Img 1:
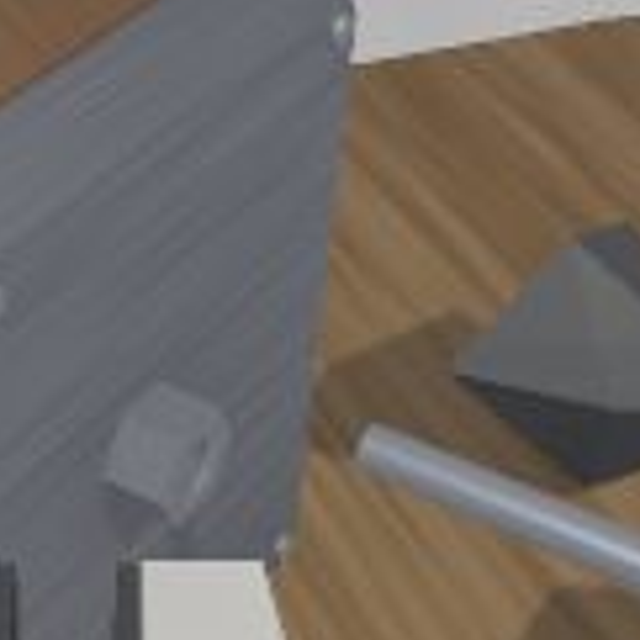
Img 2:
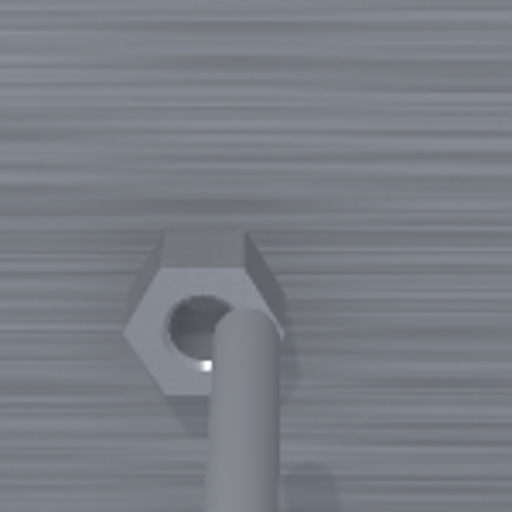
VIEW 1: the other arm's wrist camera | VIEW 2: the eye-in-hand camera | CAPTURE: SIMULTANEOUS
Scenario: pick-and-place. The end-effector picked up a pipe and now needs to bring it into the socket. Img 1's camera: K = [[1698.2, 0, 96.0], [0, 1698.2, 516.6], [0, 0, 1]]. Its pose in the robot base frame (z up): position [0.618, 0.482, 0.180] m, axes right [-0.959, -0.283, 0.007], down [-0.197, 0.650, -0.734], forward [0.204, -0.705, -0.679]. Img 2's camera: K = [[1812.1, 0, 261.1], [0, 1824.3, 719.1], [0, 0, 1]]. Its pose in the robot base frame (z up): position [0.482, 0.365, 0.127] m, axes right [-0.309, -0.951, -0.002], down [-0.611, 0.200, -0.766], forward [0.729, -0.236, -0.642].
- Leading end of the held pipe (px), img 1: (366, 446)
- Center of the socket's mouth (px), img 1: (196, 468)
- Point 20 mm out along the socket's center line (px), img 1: (329, 528)
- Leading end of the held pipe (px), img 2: (246, 337)
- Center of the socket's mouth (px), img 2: (203, 333)
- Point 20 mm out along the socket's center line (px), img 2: (197, 430)
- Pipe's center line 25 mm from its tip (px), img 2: (242, 481)
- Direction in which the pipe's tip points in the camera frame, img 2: [0.01, -0.64, 0.77]
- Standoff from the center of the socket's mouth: 21.2 mm
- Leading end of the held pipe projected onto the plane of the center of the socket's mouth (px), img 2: (249, 239)
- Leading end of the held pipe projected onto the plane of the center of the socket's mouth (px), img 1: (221, 384)
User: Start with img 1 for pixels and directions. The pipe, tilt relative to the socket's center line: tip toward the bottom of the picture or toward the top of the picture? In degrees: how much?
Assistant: 0.0°
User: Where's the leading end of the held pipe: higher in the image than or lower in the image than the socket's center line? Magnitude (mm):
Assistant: Higher, 11.3 mm
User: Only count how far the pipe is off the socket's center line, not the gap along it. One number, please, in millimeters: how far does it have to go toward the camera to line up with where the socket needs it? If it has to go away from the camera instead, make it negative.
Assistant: -3.8 mm
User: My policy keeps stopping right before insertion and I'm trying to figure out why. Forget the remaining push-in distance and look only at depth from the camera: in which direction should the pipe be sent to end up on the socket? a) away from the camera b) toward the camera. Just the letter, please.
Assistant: a
